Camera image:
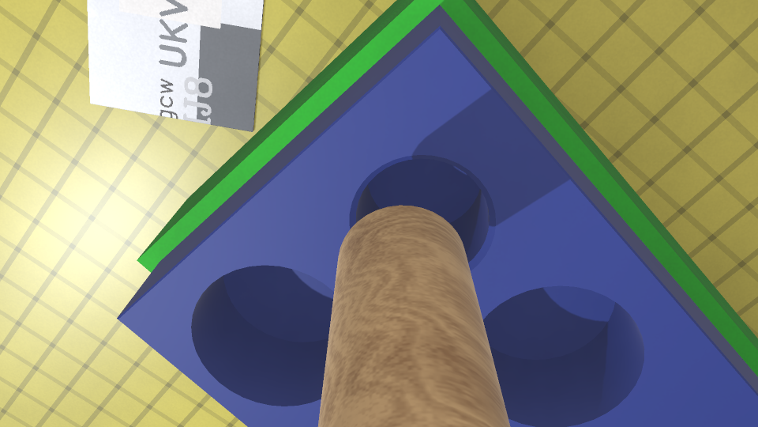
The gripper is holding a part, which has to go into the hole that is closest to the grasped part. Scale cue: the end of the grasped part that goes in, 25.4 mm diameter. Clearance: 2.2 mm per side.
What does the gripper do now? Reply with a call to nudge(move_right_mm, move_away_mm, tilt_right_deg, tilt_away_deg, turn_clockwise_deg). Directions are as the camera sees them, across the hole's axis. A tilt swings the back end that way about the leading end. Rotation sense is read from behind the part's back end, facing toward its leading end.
nudge(3.7, -0.2, -4, 2, 0)
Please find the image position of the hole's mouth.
(421, 223)
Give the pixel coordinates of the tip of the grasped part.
(401, 260)
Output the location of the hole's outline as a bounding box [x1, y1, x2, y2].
[355, 161, 489, 281]
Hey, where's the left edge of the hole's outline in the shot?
(355, 219)
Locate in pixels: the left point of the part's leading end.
(346, 258)
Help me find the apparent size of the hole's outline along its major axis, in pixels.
134
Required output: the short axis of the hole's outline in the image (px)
120
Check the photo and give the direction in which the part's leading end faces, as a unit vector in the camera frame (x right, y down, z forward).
[0.00, -0.40, 0.92]
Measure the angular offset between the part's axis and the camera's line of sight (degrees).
28
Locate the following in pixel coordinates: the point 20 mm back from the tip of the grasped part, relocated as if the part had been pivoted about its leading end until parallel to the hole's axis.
(396, 316)
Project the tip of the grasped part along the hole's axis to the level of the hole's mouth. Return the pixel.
(405, 223)
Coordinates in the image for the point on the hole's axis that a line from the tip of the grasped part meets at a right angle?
(420, 260)
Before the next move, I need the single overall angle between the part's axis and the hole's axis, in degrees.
5
